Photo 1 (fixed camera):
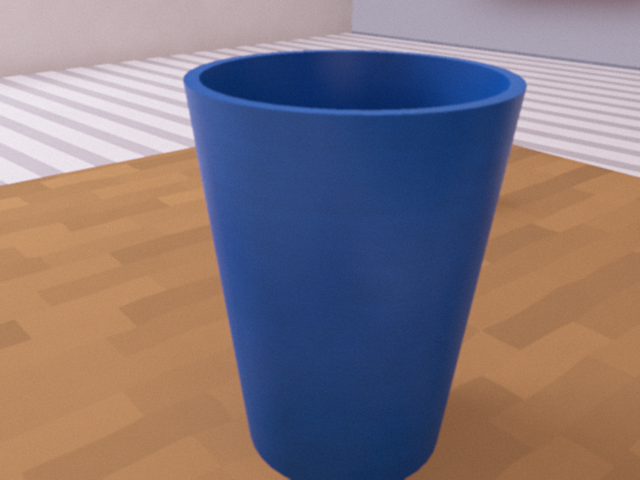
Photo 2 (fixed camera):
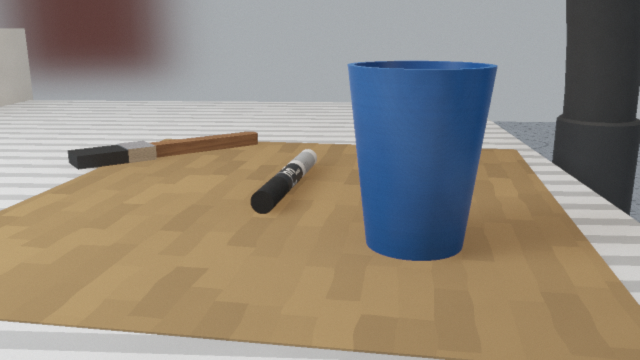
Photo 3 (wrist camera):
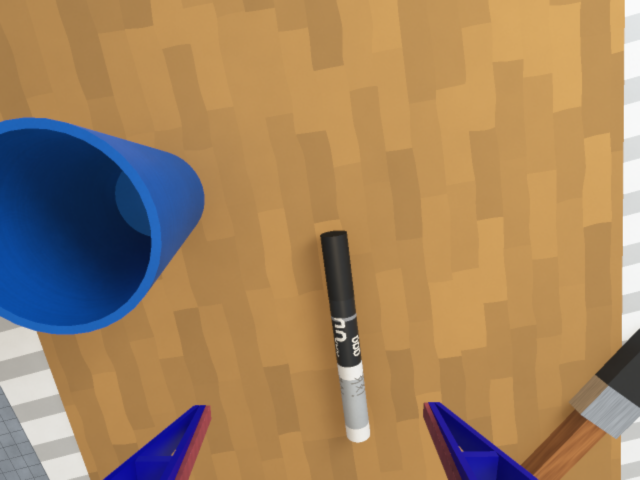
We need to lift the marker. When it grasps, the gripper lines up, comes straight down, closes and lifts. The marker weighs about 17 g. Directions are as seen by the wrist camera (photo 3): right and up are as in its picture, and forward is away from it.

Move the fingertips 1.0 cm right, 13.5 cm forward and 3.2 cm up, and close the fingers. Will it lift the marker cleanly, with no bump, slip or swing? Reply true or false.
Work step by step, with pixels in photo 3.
Open fingertips: (287, 264) and (382, 263)
Their height above the table: 0.6 cm
Way in: clear.
The fingers overlap it by 1.0 cm from their tips.
Width at the pads: 1.6 cm
Once gripped, the pads press on it about 5° from head-on.
Weight: about 17 g
Center of mass: (346, 339), 5.0 cm horizontally from the middle of where it's gripped
The pads can hold that.
Answer: true
